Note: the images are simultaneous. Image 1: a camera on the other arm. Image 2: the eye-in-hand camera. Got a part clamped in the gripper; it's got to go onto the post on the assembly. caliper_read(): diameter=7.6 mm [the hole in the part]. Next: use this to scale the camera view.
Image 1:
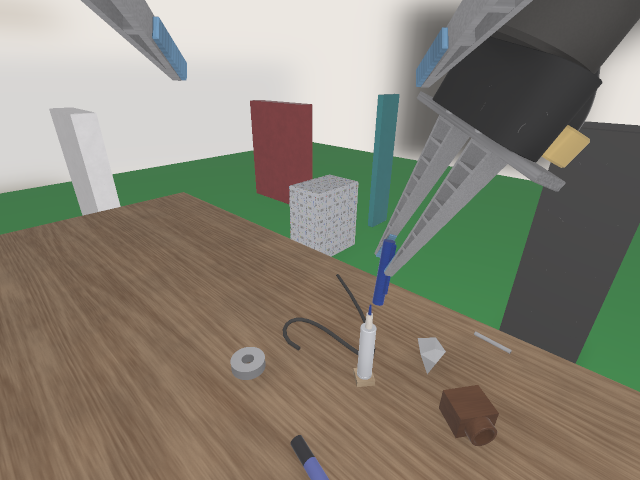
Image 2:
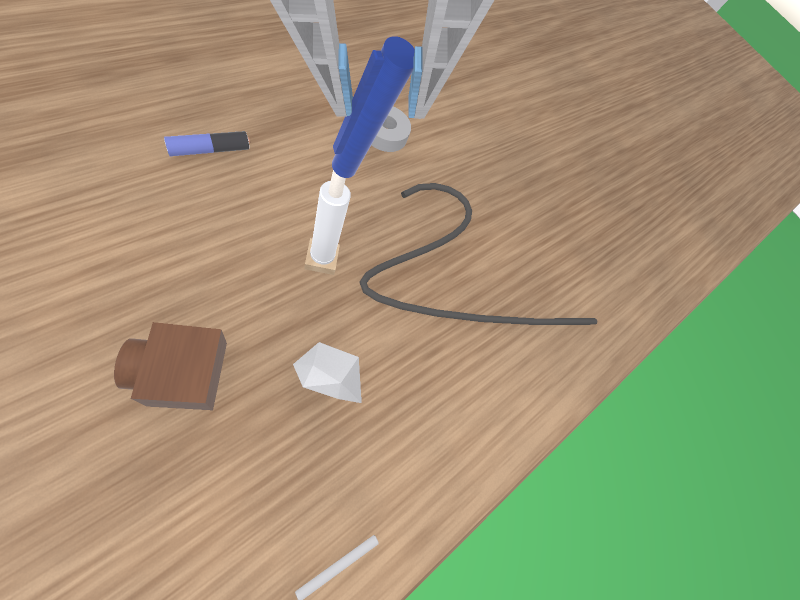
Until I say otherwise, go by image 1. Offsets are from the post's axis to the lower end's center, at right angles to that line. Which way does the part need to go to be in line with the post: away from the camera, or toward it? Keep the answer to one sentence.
It needs to go toward the camera.

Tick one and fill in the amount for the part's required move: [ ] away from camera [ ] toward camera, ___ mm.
Toward camera, 3.0 mm

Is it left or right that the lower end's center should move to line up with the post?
left

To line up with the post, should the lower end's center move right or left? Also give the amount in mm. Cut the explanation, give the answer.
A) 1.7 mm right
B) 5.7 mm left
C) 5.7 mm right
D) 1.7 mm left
B

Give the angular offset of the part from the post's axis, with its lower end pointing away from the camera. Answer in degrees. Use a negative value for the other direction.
-10

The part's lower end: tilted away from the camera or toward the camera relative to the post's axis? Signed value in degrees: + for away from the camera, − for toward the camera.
-10

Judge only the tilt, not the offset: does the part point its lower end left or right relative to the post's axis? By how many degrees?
4° left

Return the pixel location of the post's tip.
[370, 305]

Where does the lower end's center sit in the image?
[377, 303]

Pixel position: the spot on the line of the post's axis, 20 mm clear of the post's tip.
[372, 285]

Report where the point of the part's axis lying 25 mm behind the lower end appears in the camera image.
[382, 275]

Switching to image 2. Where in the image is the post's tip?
[343, 155]

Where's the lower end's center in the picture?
[343, 167]

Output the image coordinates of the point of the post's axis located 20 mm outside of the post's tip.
[351, 114]

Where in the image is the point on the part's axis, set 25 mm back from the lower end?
[364, 126]

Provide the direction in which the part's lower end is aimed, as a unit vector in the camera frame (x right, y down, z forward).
[-0.39, 0.23, 0.89]

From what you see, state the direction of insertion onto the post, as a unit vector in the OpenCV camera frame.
[-0.27, 0.38, 0.88]

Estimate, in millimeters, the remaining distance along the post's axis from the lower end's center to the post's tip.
1.0 mm

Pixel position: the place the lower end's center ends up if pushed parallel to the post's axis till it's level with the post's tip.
[343, 168]

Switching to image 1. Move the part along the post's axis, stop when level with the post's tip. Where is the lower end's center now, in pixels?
[377, 304]

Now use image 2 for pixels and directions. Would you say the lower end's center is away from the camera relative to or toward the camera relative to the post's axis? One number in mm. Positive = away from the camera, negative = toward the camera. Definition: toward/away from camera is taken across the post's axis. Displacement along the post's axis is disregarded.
-6.3

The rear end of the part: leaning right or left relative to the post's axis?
right

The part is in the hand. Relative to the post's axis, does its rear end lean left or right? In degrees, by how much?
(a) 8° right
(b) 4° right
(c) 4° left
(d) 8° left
a
